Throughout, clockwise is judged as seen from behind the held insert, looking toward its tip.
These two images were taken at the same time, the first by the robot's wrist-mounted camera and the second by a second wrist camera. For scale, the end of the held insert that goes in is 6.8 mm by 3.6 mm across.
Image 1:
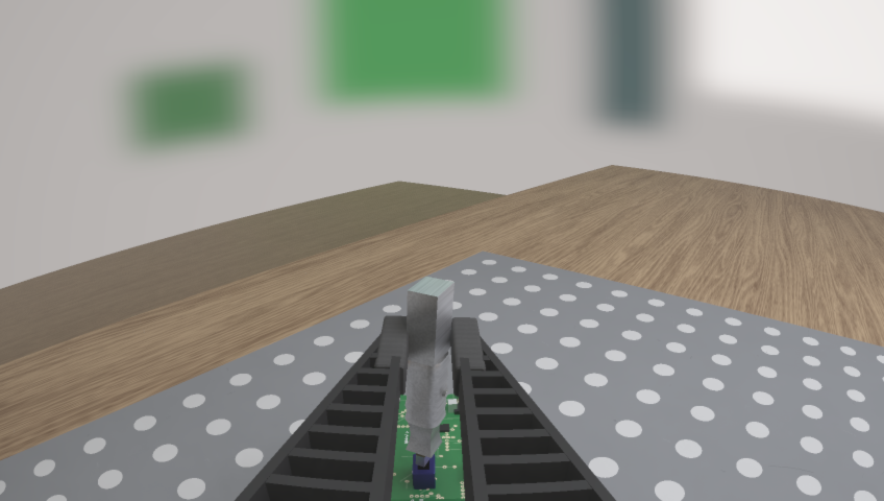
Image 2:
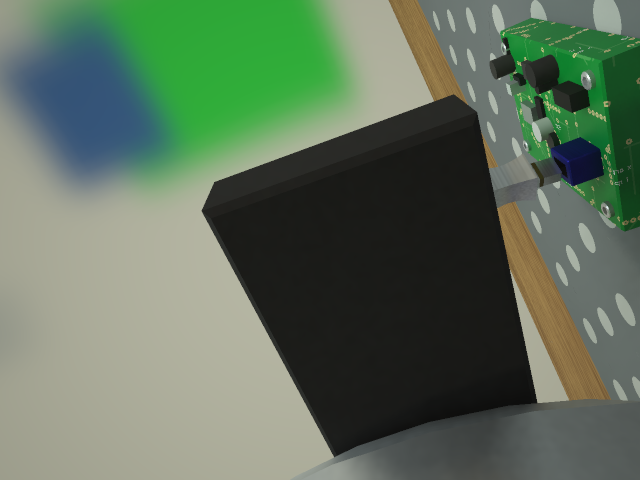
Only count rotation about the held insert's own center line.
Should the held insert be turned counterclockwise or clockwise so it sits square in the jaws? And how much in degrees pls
24° counterclockwise
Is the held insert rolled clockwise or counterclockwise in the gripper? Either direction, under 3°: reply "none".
Clockwise
